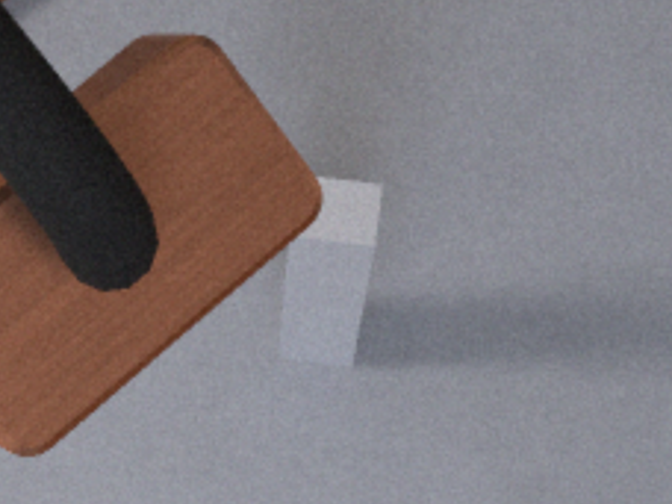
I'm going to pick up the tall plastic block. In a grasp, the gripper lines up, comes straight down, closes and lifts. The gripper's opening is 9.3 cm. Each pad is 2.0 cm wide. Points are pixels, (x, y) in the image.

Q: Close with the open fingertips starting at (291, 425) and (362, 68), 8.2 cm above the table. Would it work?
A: Yes
